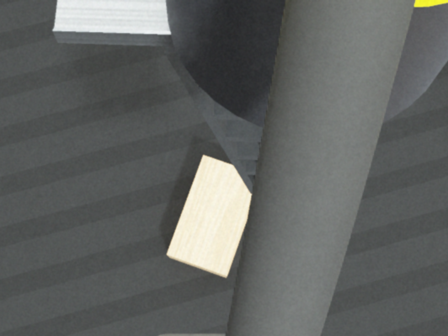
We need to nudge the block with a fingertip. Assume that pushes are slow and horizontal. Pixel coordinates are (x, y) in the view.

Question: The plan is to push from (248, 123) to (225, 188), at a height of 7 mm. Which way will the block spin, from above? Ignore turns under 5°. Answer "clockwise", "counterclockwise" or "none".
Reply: none
